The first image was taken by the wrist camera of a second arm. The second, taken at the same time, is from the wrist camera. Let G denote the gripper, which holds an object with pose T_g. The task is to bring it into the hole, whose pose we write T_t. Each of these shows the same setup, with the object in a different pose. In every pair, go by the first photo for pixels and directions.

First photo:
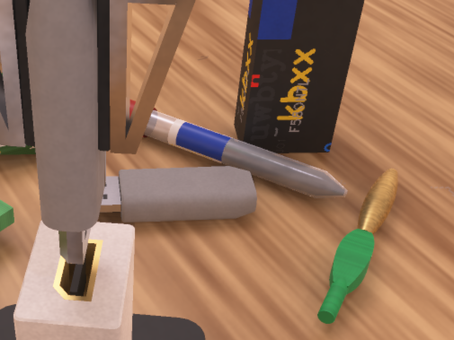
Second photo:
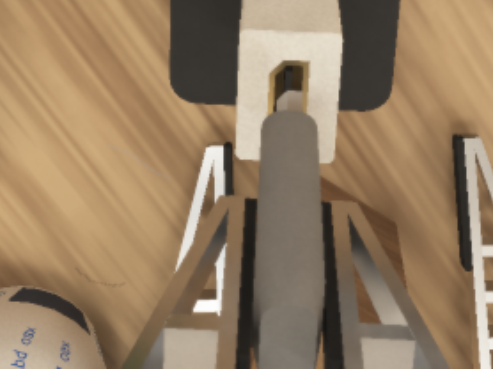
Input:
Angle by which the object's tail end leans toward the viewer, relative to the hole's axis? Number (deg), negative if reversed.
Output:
-0.1
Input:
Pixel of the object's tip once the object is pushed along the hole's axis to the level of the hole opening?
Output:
(77, 268)
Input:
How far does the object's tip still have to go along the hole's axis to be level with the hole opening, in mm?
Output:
7 mm

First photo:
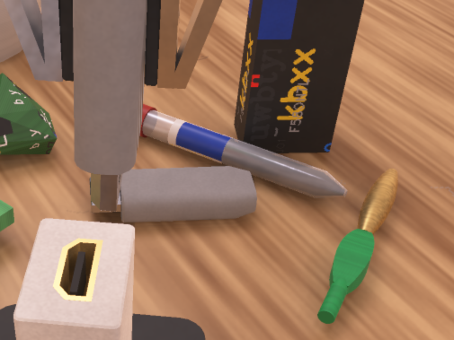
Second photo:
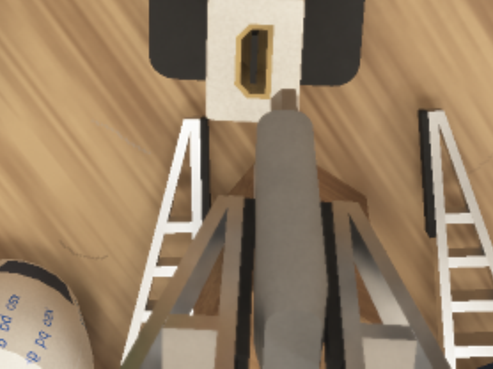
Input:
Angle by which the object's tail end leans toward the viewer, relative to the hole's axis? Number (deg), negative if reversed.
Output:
2.6
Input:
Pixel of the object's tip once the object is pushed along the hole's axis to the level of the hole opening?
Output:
(107, 270)
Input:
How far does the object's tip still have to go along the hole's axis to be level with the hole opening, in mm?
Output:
20 mm

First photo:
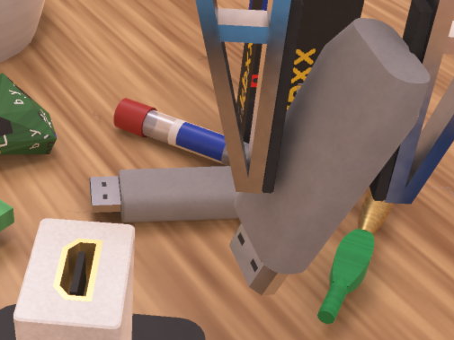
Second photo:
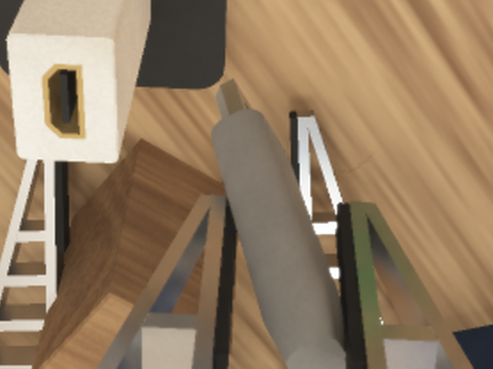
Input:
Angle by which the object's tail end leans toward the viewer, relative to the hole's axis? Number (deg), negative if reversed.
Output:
5.5
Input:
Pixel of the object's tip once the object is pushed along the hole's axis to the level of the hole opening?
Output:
(247, 273)
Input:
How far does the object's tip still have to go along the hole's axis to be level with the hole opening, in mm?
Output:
2 mm

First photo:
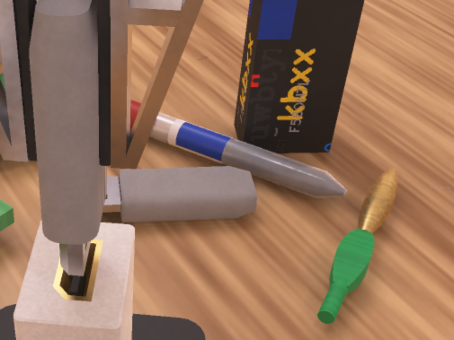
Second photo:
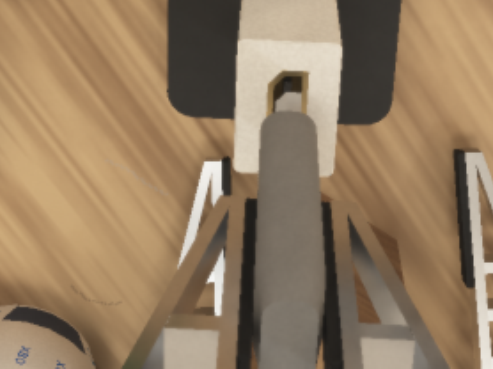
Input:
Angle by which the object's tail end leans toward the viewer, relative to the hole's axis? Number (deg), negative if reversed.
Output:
0.0
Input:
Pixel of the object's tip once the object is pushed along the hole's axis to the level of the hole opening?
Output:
(77, 268)
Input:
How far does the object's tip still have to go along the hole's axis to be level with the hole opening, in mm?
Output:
5 mm

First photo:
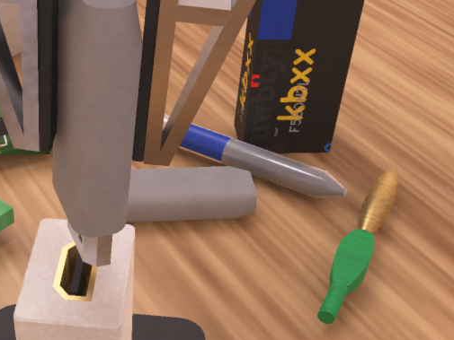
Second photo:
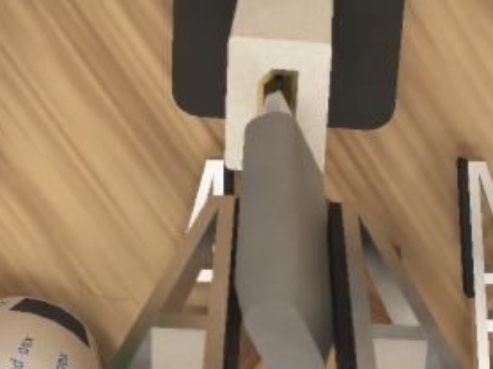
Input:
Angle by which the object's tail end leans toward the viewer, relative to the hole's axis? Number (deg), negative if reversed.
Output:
1.2
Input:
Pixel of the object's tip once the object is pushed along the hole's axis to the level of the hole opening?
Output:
(87, 266)
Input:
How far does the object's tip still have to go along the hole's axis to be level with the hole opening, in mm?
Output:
6 mm

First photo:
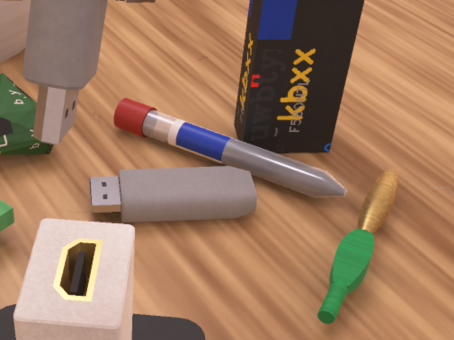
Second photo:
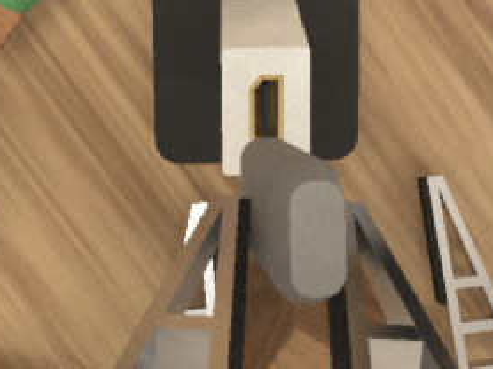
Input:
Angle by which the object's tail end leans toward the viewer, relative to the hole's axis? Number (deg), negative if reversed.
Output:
-17.7
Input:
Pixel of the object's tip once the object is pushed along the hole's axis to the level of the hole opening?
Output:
(60, 270)
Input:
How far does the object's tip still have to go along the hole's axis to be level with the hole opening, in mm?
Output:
31 mm
